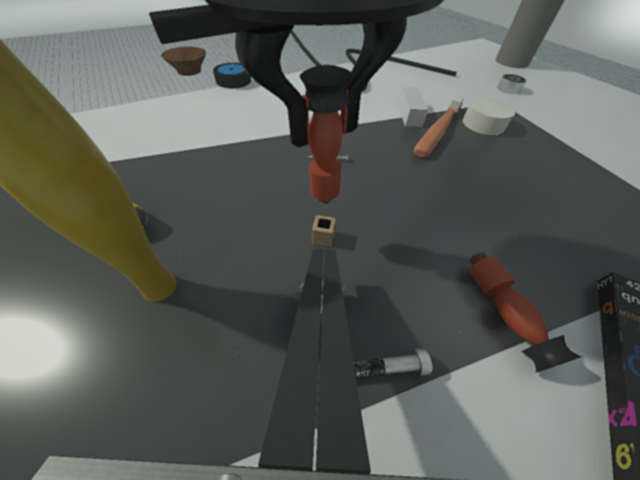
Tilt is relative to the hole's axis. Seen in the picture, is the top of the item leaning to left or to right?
left
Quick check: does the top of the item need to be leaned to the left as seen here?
No.
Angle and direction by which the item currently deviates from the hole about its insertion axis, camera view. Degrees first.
28° clockwise
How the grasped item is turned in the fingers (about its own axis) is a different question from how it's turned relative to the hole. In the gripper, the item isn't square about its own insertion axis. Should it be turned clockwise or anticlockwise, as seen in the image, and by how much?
clockwise, 24°
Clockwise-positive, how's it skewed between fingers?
-24°
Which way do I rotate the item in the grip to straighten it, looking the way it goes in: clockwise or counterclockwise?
clockwise
